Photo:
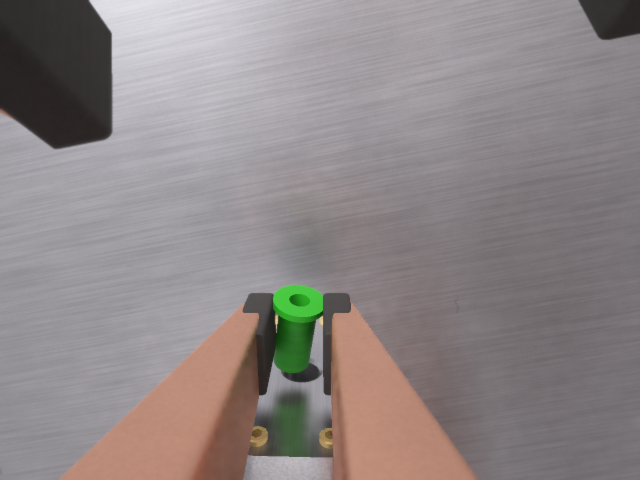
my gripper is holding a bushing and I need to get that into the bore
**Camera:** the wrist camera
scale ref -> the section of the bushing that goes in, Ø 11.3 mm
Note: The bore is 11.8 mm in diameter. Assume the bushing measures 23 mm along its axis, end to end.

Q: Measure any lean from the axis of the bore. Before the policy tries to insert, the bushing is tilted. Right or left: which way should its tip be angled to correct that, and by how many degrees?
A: Right, 6 degrees
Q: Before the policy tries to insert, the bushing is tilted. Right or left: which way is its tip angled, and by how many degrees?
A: Left, 6 degrees
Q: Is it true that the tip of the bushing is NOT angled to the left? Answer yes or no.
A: no
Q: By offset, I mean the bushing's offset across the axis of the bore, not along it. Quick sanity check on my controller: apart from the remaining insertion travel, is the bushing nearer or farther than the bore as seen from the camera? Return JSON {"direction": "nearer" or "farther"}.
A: {"direction": "nearer"}
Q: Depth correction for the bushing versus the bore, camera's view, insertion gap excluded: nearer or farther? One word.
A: farther
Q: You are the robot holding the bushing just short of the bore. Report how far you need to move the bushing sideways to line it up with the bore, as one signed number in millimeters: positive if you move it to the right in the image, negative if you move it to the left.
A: +3.4 mm
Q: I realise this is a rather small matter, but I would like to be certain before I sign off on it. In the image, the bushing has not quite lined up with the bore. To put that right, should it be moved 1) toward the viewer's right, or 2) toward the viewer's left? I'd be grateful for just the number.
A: 1
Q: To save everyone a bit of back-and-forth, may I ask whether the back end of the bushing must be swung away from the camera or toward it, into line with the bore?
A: Away
